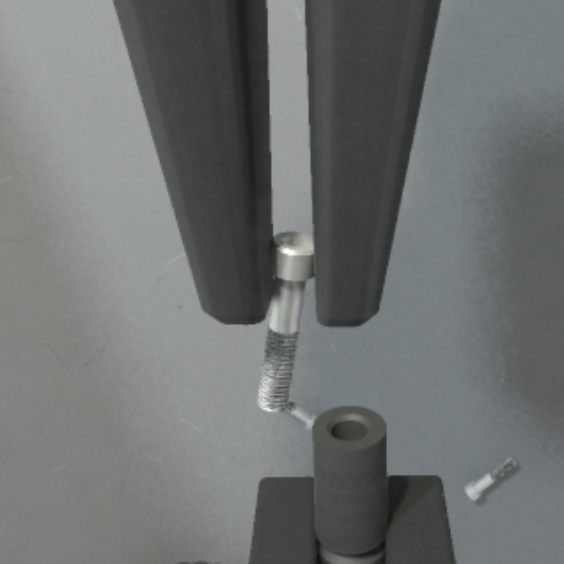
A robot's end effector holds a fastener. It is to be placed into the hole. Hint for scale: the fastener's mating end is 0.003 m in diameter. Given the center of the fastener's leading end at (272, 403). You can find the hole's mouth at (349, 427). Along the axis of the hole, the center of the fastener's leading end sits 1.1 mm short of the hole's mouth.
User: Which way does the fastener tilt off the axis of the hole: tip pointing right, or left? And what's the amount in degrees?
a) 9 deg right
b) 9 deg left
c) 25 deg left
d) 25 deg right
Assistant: b
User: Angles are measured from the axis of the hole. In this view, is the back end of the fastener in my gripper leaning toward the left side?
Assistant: No
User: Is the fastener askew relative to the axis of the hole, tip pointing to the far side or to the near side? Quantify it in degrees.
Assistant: Far side, 1 deg
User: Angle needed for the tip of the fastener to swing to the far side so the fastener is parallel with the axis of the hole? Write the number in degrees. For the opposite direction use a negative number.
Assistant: -1
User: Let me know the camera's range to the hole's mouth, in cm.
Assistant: 9.6 cm
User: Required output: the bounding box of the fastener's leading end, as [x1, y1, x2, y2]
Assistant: [257, 394, 288, 413]
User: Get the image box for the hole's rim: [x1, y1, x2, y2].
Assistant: [331, 416, 367, 438]
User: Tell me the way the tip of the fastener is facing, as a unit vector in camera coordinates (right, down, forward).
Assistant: [-0.14, 0.96, 0.23]
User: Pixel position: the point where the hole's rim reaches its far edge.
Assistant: (348, 416)
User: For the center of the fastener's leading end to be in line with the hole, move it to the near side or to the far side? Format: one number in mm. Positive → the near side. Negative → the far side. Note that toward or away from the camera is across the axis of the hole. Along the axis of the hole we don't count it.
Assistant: 2.6
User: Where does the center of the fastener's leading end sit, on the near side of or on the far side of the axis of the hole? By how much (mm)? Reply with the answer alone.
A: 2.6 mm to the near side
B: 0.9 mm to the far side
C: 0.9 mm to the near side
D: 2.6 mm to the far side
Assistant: D
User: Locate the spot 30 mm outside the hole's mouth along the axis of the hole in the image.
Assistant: (343, 117)
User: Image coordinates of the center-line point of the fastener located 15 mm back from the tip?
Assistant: (293, 260)
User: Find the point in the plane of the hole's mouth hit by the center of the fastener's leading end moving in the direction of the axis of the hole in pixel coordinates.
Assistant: (273, 414)
